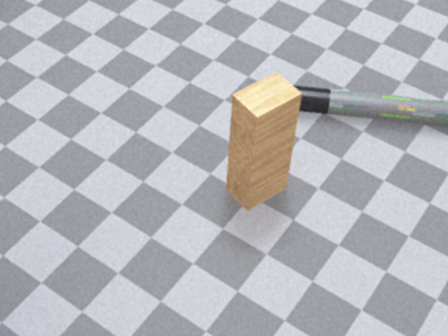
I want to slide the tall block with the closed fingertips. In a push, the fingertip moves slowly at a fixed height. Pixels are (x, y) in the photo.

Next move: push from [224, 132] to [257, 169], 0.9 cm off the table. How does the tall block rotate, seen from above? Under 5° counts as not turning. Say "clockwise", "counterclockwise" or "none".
clockwise
